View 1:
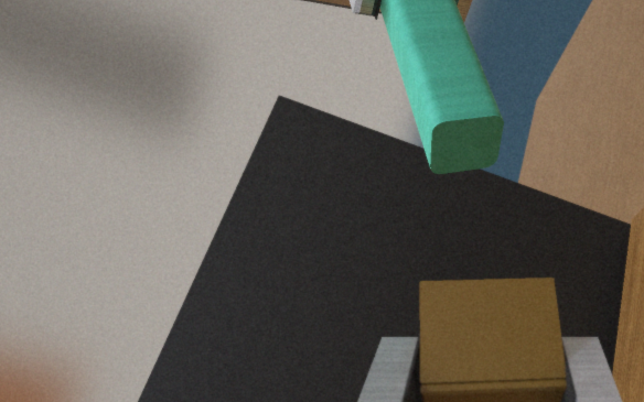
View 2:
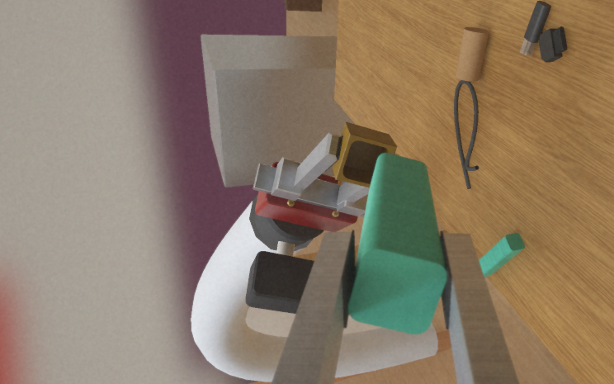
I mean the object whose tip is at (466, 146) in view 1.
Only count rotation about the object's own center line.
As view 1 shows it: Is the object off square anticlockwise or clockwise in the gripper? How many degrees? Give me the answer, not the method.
15° anticlockwise
